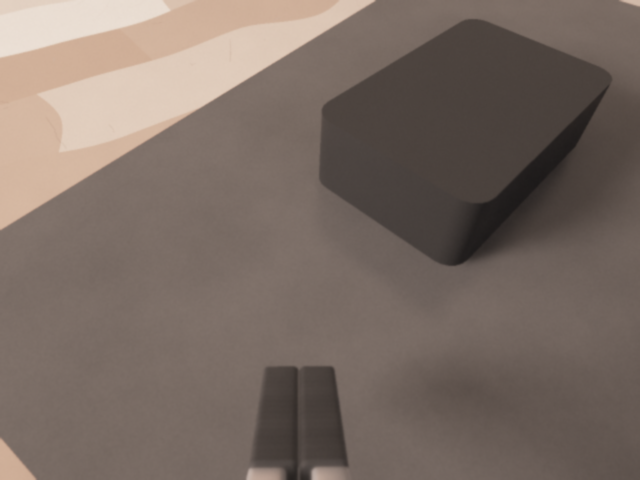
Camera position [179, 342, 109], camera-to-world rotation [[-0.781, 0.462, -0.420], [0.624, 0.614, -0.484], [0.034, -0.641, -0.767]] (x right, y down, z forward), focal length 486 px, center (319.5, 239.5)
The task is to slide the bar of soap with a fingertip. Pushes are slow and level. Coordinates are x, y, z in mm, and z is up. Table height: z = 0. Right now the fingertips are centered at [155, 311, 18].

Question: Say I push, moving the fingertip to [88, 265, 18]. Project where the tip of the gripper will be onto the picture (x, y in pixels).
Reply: [387, 137]

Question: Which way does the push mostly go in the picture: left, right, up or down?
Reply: up

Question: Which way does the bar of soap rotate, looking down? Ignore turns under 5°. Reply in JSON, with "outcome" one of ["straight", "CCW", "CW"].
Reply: {"outcome": "CW"}
